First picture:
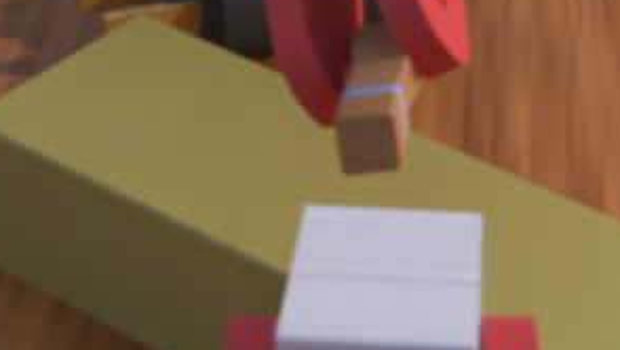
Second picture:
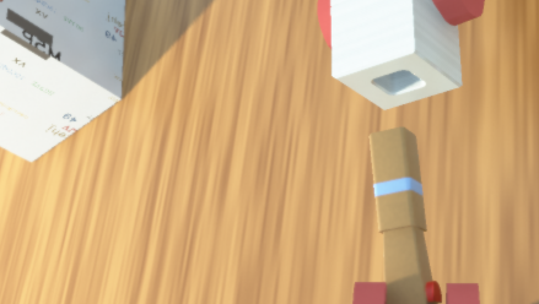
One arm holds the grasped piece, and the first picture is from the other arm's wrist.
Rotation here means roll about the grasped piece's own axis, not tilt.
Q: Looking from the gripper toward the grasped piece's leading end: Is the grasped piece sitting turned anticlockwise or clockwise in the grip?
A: anticlockwise

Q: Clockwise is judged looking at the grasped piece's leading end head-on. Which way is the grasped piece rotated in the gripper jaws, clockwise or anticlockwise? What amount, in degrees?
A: clockwise, 20 deg

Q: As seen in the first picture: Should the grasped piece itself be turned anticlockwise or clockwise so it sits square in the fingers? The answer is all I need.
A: anticlockwise

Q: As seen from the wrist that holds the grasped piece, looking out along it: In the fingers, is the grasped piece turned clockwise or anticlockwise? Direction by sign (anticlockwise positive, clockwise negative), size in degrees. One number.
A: 20
